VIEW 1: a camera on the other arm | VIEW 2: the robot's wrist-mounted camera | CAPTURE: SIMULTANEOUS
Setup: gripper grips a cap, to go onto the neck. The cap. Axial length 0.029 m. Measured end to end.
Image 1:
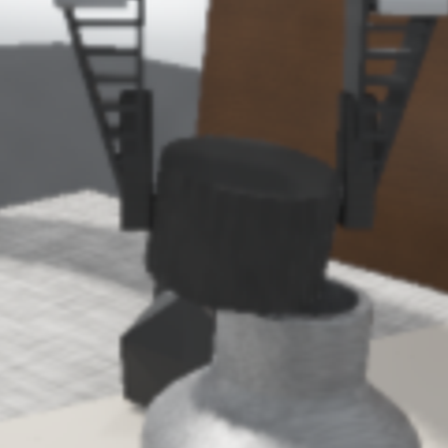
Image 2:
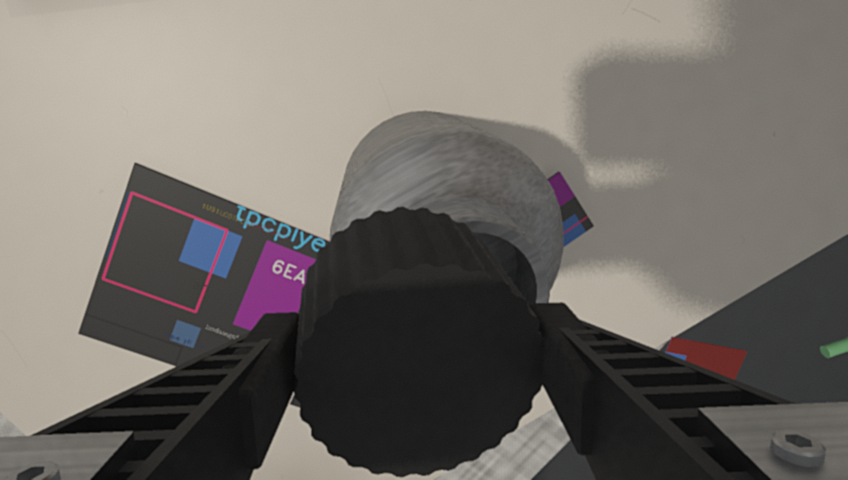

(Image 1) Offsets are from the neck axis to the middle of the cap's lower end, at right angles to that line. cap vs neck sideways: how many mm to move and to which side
16.3 mm, right
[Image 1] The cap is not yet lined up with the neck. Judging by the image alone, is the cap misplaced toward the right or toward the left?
Toward the left
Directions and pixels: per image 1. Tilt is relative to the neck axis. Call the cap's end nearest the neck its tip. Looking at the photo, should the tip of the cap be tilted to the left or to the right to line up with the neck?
To the right.
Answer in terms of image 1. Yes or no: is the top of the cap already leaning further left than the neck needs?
no
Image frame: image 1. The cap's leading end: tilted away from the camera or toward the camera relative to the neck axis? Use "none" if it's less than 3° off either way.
Away
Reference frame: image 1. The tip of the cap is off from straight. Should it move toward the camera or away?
toward
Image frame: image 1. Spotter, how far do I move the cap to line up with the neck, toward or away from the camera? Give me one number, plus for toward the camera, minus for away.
-0.8 mm
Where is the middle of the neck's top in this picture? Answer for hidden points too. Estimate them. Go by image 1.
(297, 293)
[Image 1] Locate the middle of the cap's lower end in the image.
(233, 273)
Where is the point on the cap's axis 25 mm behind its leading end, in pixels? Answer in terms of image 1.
(250, 179)
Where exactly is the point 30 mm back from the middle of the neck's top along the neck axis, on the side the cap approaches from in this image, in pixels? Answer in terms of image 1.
(309, 177)
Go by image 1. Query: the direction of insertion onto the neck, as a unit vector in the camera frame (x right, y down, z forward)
[-0.09, 0.98, 0.18]
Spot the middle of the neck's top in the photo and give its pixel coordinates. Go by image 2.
(471, 297)
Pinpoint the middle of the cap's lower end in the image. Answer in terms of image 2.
(403, 301)
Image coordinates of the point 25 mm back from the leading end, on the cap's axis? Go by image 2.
(421, 367)
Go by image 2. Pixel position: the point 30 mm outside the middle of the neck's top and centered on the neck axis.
(500, 361)
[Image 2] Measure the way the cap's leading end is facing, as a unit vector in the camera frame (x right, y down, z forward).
[-0.17, -0.38, 0.91]
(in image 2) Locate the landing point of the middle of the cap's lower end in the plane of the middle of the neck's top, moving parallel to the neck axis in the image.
(402, 294)
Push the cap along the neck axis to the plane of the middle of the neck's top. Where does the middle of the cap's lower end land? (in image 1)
(232, 287)
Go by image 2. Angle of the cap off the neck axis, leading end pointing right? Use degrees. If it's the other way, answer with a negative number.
-3
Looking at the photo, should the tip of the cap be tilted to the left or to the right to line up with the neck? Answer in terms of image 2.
To the right.
